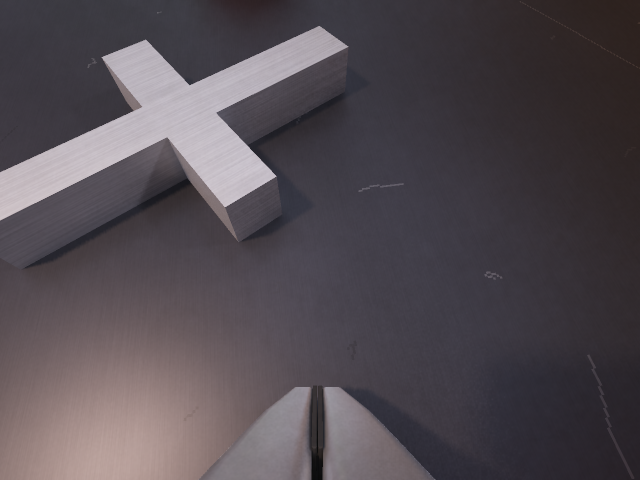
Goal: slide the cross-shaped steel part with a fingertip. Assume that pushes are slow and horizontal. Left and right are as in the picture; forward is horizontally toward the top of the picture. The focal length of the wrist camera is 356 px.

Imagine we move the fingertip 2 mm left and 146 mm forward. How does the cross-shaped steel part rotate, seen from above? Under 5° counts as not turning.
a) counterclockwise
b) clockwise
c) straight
a
